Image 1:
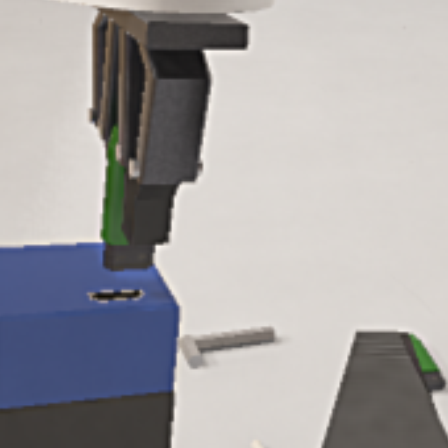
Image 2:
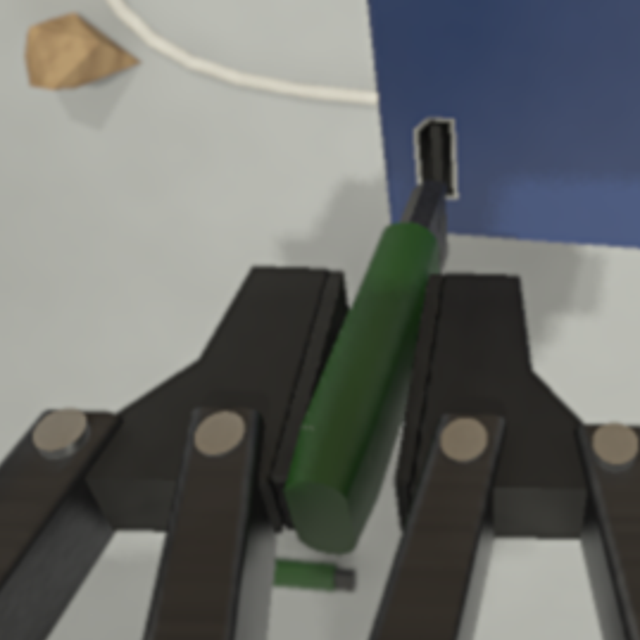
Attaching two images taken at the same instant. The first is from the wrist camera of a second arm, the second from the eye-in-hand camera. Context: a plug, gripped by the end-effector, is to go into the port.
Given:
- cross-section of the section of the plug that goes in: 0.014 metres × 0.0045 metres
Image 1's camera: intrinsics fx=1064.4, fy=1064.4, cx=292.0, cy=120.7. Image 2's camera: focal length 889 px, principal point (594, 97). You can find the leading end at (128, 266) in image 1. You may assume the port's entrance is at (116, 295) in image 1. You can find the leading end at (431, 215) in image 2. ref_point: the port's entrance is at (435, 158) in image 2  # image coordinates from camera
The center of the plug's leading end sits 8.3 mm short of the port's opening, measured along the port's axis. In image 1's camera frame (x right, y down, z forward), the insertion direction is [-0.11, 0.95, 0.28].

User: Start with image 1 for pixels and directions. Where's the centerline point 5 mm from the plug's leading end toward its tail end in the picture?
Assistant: (130, 251)
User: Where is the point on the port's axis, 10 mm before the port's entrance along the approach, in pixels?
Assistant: (119, 263)
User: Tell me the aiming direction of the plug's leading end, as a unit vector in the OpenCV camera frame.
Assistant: [-0.14, 0.93, 0.34]
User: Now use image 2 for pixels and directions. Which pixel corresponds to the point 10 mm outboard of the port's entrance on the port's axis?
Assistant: (422, 208)
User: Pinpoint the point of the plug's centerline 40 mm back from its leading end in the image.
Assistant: (329, 495)
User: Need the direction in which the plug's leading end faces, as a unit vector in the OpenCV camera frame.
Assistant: [0.11, -0.61, 0.79]
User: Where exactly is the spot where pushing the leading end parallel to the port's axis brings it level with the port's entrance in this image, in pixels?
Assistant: (442, 174)
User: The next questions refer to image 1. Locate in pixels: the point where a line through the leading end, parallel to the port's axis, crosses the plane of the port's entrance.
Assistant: (126, 293)
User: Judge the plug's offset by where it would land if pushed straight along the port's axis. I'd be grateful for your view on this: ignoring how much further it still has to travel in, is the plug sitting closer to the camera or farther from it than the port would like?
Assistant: farther
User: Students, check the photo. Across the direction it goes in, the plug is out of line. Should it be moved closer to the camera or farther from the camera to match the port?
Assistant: Closer
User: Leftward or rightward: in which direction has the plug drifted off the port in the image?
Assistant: Rightward
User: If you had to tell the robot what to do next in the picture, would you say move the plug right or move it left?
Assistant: I'd say move it left.
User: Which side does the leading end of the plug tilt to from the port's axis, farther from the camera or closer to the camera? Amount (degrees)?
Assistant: farther, 4 degrees
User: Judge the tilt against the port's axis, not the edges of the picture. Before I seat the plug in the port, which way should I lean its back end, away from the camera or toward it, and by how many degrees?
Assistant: Away from the camera, by 4 degrees.
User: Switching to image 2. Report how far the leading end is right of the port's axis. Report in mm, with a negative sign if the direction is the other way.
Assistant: +1.4
